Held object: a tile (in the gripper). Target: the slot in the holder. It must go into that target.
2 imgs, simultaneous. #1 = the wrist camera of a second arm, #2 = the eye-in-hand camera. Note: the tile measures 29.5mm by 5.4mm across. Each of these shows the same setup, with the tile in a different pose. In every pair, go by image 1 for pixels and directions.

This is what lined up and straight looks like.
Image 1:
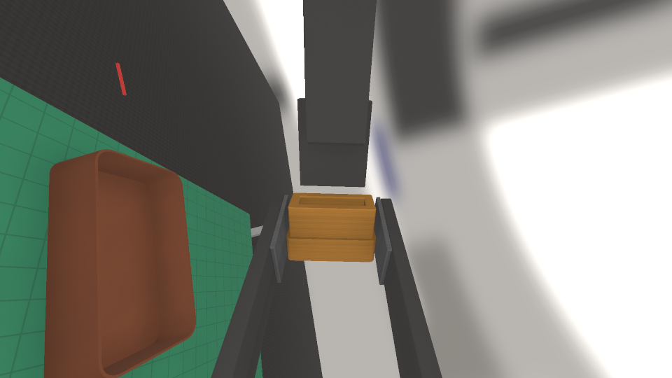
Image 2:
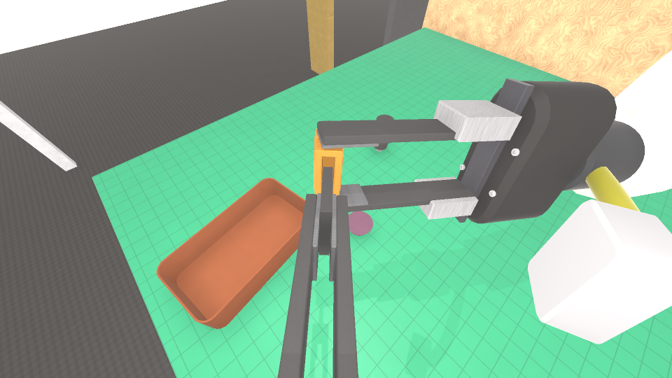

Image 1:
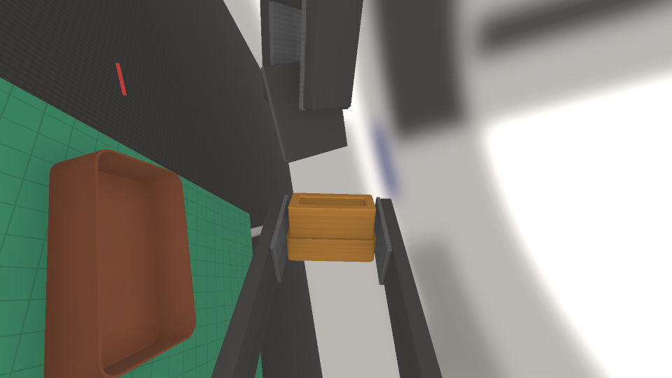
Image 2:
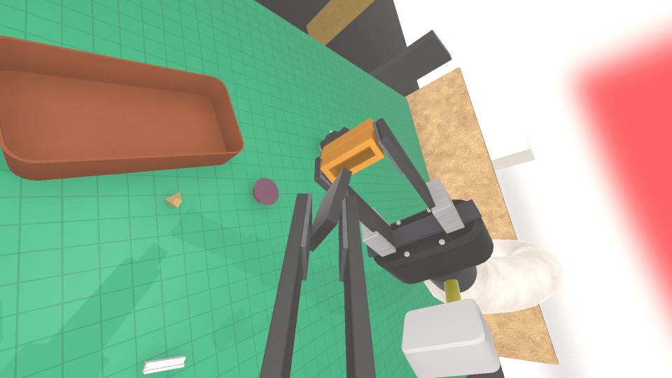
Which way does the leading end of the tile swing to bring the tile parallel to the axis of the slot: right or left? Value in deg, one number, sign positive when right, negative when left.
-10
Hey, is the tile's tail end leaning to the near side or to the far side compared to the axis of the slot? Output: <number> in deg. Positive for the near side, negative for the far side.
-1
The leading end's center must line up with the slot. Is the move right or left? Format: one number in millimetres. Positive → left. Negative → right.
-8
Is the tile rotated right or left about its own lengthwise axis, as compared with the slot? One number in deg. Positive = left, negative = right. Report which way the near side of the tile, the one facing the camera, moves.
-28
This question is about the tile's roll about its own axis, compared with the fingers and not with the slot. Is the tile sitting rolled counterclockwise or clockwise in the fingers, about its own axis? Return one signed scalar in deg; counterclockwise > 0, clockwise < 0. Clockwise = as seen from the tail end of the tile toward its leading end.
-23
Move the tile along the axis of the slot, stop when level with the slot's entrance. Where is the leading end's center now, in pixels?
[316, 197]

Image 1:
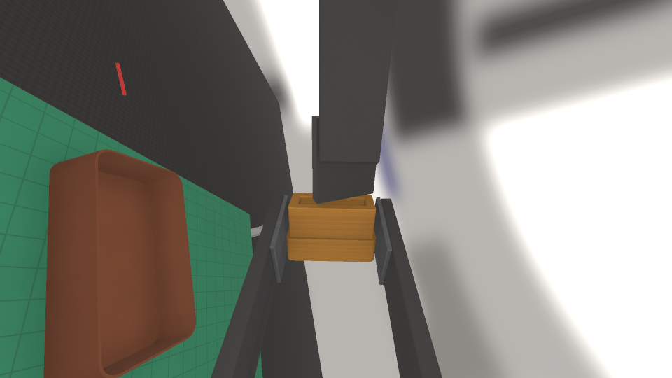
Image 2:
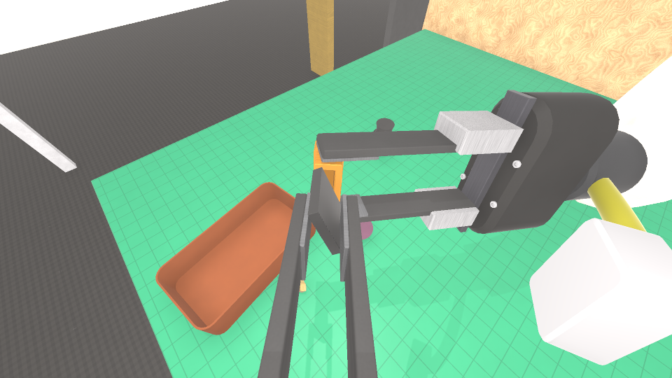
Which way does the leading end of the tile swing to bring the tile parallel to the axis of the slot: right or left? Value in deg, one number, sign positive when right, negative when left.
0
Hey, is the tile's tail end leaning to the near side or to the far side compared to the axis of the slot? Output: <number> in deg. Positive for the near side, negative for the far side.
0
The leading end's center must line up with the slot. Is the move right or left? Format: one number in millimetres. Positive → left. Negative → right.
5
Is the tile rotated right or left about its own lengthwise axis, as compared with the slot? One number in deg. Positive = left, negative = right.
-25
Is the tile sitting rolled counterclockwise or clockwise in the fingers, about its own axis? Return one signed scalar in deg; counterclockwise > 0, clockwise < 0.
25
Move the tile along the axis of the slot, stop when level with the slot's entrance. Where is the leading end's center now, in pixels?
[343, 201]

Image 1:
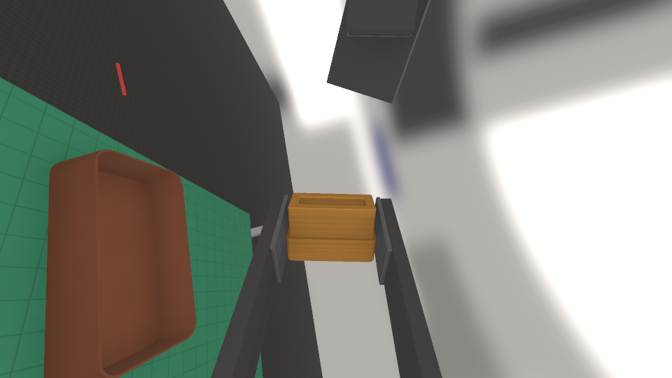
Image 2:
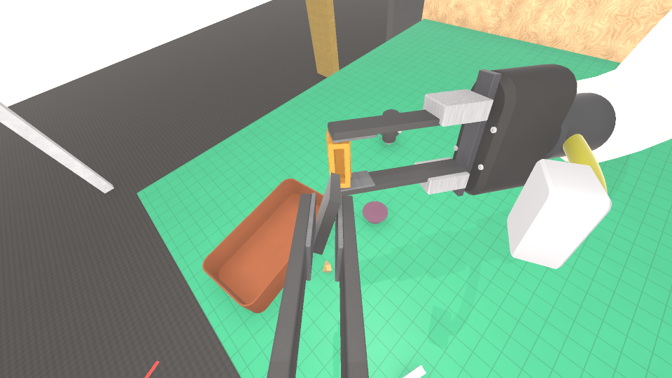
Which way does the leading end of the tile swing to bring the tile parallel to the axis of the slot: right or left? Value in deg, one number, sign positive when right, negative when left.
14
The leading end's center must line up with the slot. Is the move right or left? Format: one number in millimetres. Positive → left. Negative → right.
10
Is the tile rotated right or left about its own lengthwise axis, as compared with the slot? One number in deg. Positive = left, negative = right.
21
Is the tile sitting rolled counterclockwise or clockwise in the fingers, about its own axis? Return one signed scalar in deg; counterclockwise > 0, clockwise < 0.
-14
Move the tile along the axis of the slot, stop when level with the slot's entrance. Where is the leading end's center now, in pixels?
[353, 194]

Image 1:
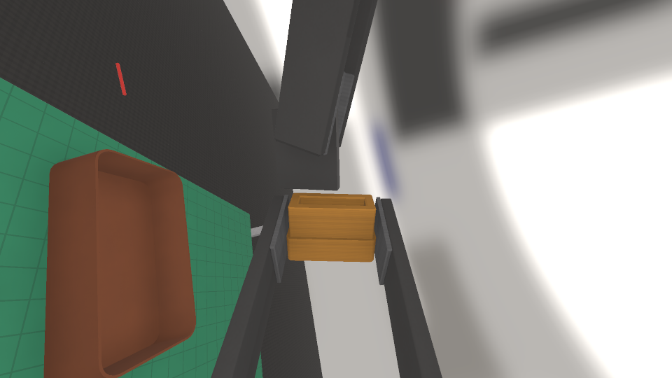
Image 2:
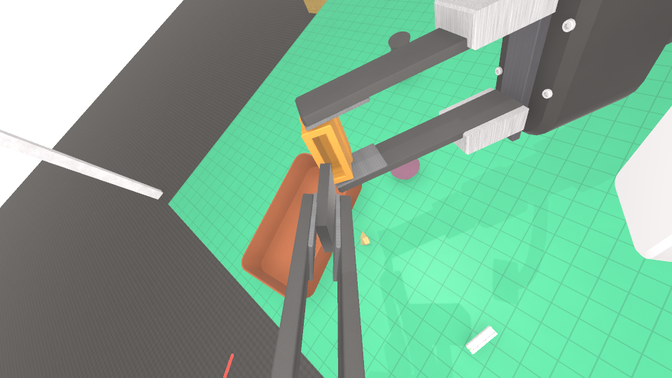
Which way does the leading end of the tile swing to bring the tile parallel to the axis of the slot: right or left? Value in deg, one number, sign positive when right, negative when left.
-3
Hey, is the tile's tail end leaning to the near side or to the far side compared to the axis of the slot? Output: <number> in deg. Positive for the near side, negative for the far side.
-8
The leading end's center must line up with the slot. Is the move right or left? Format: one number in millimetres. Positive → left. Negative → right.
-11
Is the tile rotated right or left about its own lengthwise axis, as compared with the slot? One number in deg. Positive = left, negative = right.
13
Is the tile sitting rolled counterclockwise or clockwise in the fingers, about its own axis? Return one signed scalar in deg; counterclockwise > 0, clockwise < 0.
10
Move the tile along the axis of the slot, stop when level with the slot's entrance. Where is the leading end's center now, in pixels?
[309, 195]

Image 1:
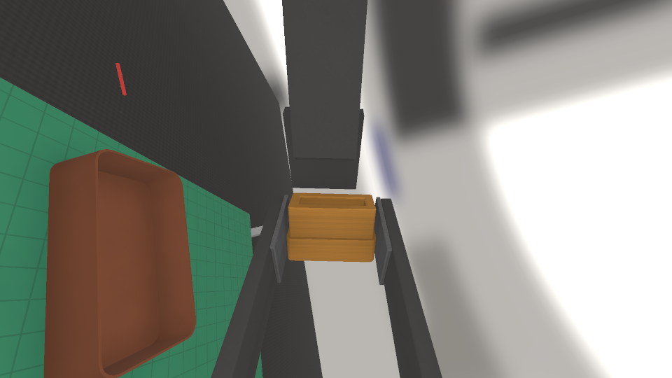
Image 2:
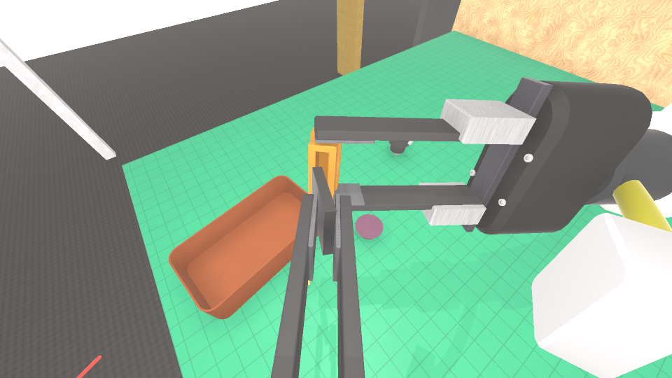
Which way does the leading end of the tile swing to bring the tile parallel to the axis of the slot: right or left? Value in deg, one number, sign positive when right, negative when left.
0
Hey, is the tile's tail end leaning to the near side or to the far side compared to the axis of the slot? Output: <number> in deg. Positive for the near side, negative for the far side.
19
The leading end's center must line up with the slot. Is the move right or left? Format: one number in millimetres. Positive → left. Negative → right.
-4
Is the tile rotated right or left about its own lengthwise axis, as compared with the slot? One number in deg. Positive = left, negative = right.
0
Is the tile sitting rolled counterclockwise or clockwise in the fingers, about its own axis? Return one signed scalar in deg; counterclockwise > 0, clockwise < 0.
0
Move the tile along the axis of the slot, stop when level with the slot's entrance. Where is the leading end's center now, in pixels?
[324, 198]
